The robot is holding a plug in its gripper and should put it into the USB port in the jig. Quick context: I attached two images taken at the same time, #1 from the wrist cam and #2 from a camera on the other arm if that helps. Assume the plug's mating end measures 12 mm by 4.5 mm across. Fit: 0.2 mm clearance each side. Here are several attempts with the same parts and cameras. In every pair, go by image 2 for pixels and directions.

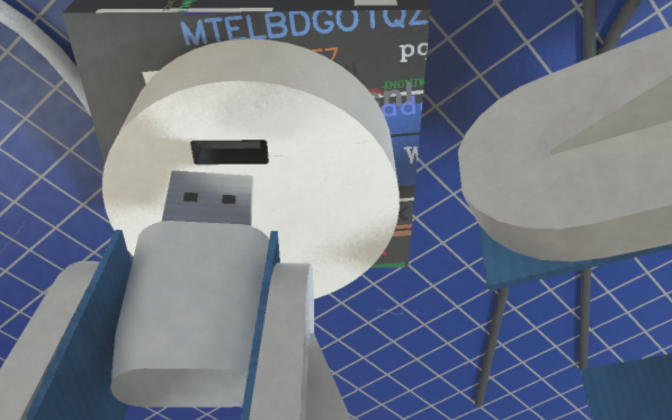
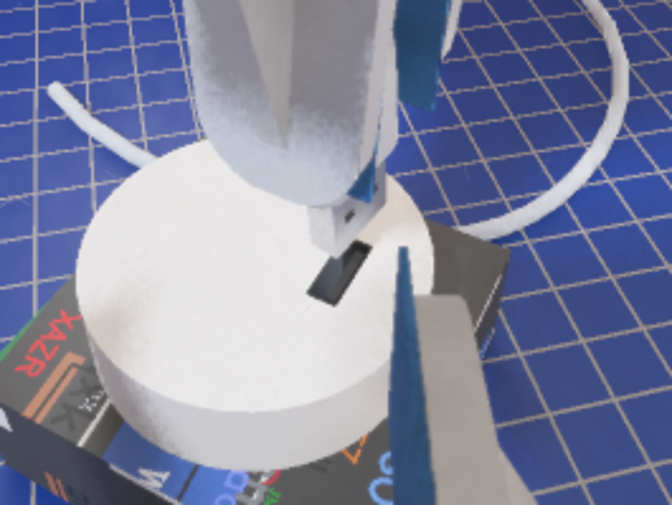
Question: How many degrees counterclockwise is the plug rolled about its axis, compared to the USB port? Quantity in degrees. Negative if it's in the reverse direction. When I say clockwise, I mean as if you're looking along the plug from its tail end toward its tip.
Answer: -10
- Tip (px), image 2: (350, 223)
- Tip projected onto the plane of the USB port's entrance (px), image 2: (348, 264)
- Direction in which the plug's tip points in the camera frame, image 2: [0.08, 0.73, 0.67]

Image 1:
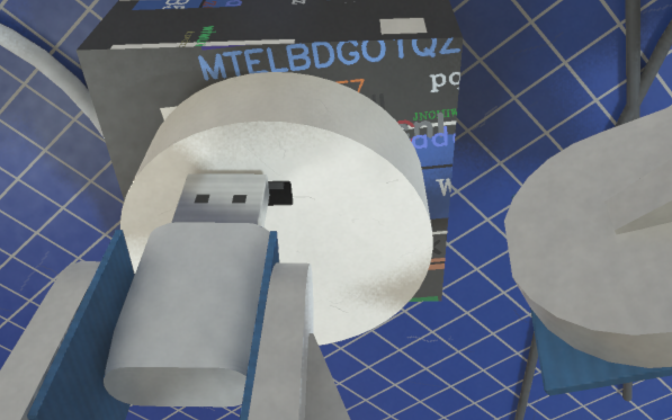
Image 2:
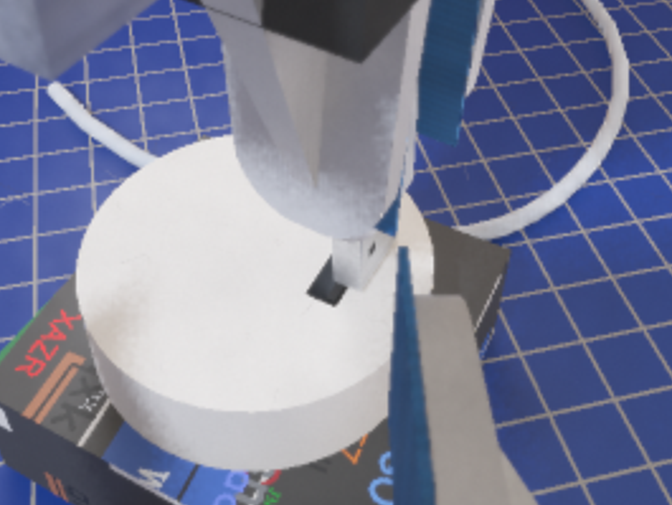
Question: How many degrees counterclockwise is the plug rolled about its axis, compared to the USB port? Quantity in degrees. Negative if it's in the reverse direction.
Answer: -2
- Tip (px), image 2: (366, 258)
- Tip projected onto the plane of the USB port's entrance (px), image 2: (366, 261)
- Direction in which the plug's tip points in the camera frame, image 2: [0.03, 0.78, 0.63]

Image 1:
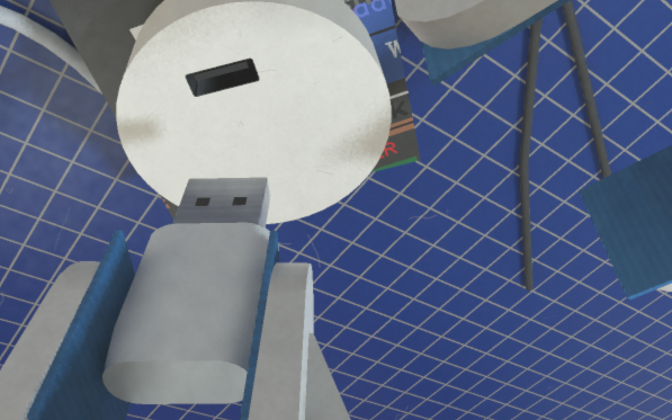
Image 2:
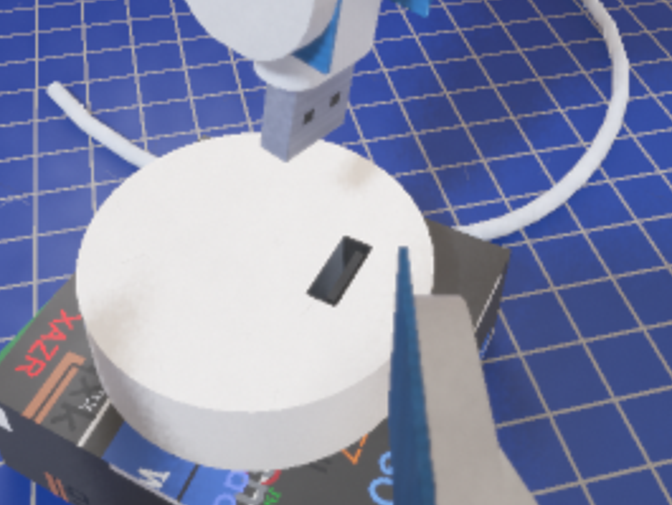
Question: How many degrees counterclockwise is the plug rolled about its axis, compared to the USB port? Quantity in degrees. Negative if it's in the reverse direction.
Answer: -11
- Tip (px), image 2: (302, 135)
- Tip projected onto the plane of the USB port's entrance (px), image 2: (303, 255)
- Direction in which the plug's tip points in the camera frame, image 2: [-0.13, 0.80, 0.59]

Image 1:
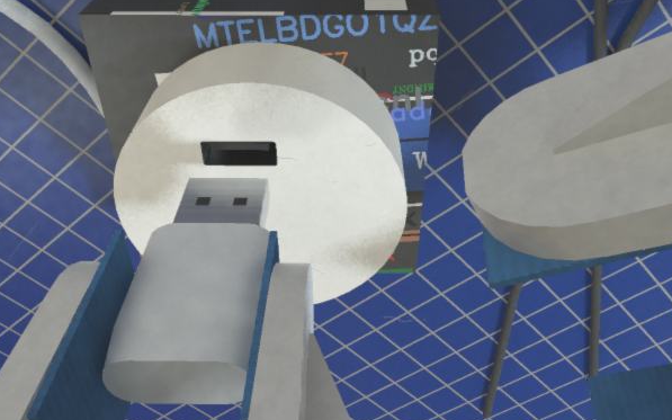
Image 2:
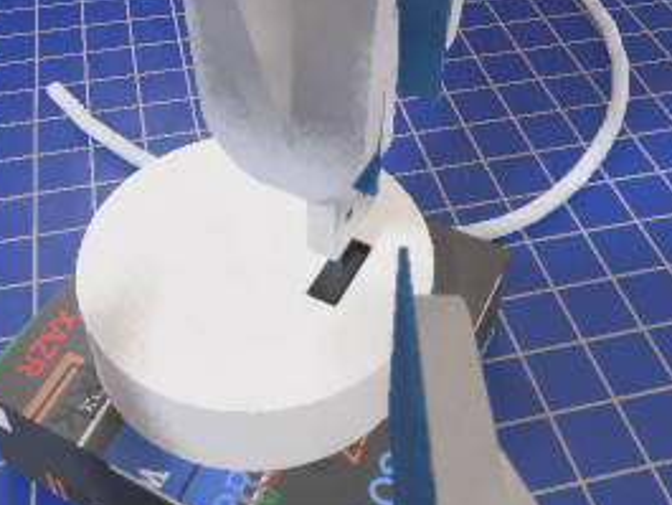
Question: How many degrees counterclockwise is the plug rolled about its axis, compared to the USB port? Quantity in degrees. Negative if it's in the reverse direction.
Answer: 0
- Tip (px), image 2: (341, 225)
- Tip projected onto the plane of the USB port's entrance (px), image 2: (340, 269)
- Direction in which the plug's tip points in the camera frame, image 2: [0.00, 0.77, 0.64]

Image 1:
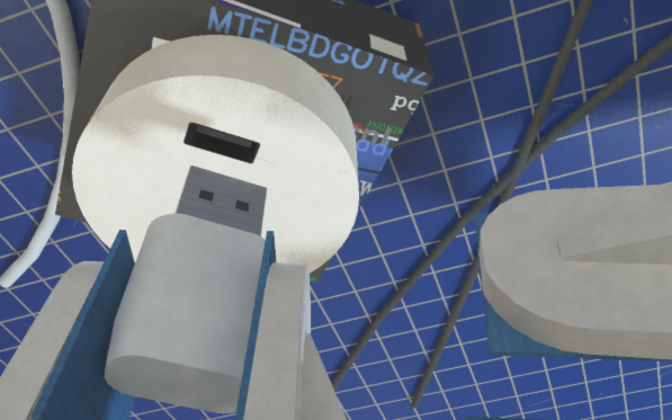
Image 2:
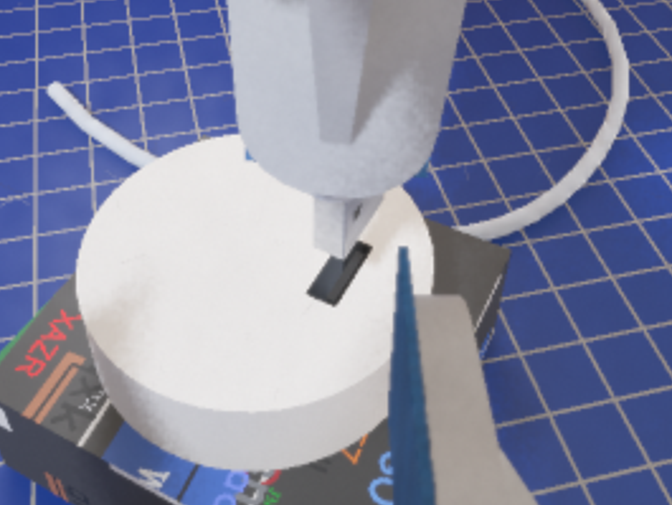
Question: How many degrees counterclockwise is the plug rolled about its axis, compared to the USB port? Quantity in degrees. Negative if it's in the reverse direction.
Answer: -1
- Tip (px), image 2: (349, 223)
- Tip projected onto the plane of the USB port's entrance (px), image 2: (346, 285)
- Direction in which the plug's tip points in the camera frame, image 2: [0.00, 0.77, 0.64]
